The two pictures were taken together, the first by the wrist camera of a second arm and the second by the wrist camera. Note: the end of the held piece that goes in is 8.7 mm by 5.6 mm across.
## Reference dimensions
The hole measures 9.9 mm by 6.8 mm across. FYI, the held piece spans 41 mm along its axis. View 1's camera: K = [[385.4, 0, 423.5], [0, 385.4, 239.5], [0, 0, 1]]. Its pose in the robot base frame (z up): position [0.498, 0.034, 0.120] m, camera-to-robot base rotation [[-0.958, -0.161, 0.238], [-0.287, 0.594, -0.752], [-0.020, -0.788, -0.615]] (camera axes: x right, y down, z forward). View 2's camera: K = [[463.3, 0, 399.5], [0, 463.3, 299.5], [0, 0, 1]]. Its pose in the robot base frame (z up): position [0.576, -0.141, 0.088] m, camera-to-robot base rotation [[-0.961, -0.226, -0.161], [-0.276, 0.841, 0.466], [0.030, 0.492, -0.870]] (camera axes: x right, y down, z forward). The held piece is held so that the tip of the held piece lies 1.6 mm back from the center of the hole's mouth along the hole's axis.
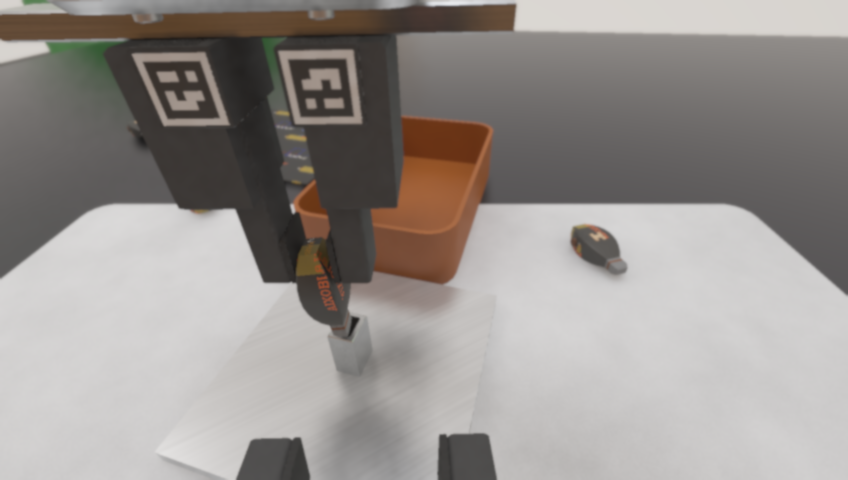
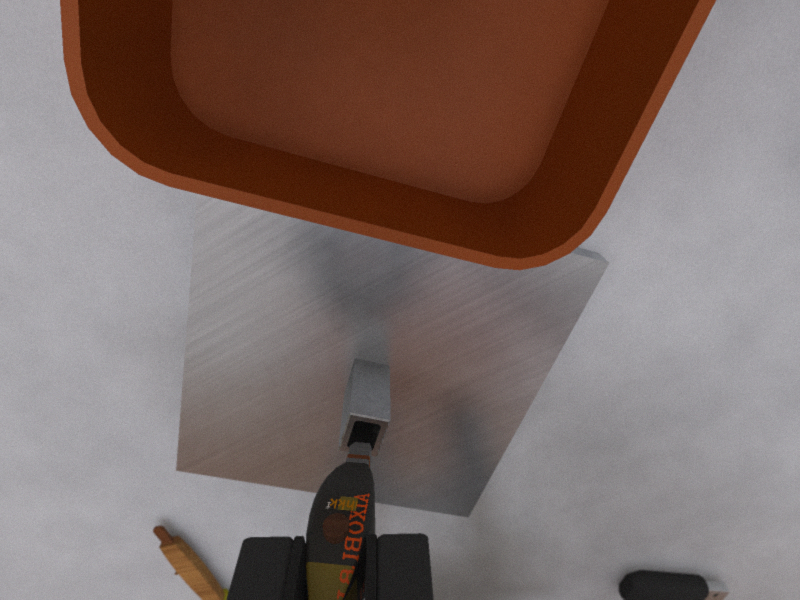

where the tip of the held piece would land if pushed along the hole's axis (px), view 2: [362, 446]
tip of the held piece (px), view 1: [344, 330]

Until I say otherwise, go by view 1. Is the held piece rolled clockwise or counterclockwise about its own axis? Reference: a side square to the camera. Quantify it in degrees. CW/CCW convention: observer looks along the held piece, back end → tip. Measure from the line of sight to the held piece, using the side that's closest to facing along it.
clockwise, 27°
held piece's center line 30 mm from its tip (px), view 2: [338, 561]
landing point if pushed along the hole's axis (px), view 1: [344, 332]
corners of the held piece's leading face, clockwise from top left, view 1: [340, 324], [350, 323], [347, 336], [337, 337]

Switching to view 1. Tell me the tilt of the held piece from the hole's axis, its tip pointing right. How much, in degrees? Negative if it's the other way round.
+6

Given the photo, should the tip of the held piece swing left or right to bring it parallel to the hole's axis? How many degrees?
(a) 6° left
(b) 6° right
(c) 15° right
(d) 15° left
a

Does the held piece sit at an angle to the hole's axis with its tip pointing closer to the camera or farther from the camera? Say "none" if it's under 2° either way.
closer
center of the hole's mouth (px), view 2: [363, 436]
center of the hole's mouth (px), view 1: [347, 325]
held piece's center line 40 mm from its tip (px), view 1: [311, 248]
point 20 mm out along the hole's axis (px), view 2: [360, 503]

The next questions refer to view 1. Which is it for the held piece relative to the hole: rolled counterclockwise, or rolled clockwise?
counterclockwise

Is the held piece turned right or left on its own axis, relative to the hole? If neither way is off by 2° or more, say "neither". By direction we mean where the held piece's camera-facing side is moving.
right

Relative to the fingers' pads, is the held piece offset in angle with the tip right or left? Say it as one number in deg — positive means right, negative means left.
+7
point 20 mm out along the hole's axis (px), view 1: [339, 289]
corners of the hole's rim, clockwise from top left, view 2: [355, 420], [381, 425], [371, 451], [346, 447]

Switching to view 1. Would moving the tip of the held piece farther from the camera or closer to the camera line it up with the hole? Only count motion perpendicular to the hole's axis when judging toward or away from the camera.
farther

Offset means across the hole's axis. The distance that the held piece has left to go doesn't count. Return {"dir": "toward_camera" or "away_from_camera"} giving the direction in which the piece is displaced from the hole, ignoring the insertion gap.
{"dir": "toward_camera"}
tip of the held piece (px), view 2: [362, 451]

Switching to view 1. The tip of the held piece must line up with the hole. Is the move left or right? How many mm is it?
right, 2 mm

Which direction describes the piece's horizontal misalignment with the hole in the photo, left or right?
Left
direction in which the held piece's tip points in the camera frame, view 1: [0.14, 0.80, 0.58]
